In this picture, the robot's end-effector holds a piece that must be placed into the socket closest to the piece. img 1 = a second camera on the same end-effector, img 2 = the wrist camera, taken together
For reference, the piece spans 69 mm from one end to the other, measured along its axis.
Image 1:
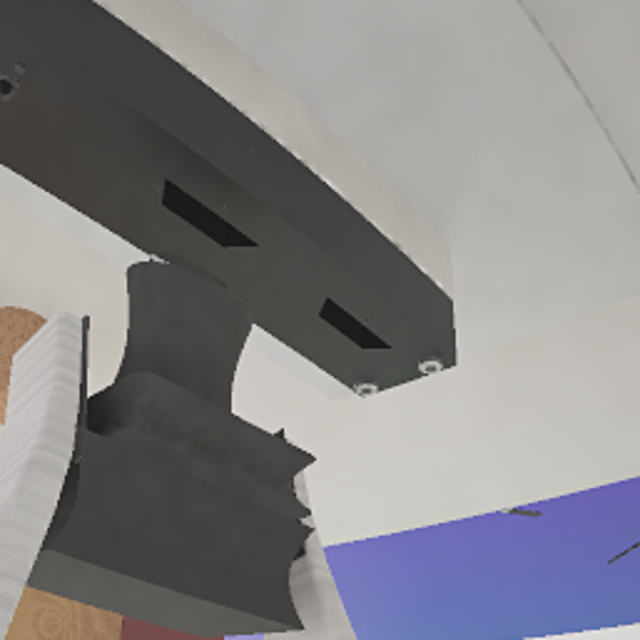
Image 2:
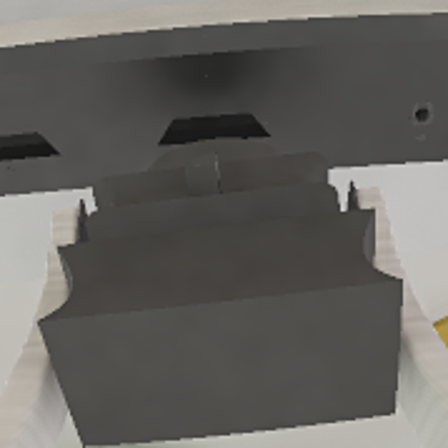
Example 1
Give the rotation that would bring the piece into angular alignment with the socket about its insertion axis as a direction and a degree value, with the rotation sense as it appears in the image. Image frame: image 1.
clockwise 3 deg
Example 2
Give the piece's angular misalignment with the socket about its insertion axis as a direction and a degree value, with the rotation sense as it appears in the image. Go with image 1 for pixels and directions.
anticlockwise 3 deg
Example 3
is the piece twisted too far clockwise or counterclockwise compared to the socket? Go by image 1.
counterclockwise
